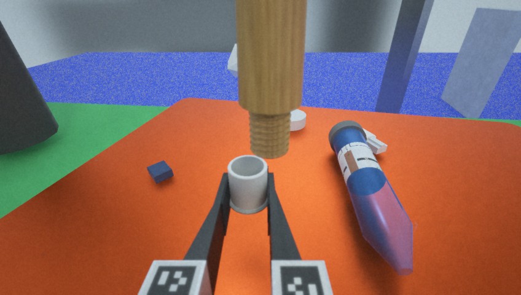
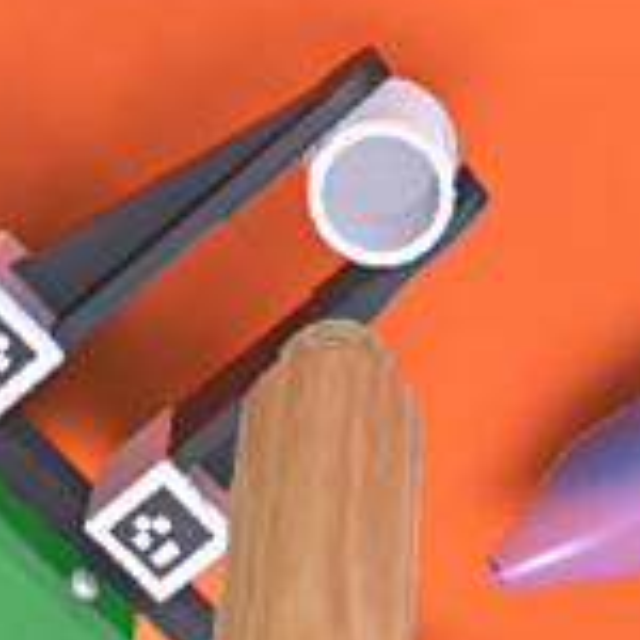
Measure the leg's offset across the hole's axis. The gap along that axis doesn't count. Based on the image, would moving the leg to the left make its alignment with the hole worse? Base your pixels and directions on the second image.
Yes

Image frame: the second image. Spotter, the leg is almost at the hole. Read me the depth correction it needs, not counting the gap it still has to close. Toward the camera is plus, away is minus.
+18.5 mm

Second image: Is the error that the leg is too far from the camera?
Yes

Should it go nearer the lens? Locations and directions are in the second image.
Yes
